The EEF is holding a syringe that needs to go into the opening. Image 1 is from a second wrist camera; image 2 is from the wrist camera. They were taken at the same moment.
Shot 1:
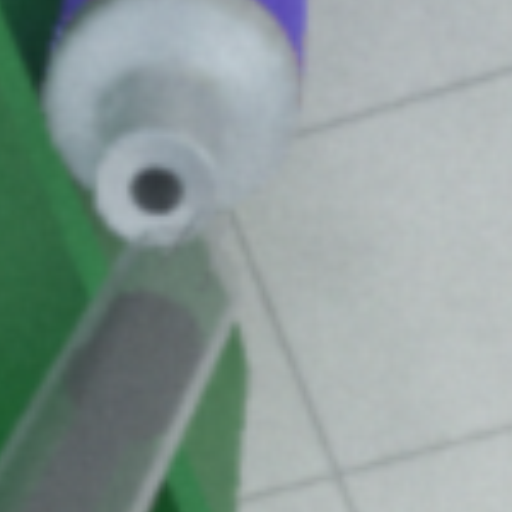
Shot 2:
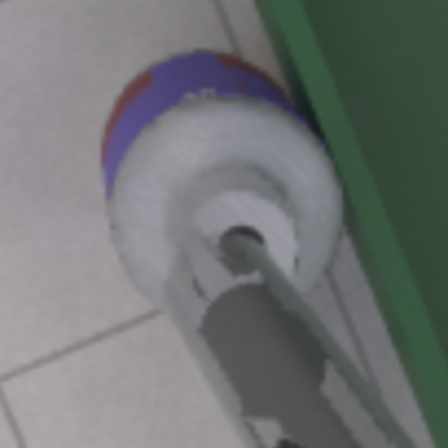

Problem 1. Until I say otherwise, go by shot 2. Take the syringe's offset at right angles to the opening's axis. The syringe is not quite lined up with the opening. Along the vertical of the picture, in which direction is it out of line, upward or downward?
Upward
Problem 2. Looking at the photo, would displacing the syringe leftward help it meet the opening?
No
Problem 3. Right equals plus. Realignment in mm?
4.3 mm
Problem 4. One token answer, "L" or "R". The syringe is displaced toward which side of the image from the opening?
L
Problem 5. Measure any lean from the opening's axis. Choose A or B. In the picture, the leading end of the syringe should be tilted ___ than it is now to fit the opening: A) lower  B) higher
A
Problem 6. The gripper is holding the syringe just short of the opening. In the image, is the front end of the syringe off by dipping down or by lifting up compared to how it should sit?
up
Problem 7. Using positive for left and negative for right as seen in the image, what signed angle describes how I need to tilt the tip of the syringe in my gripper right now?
-7°
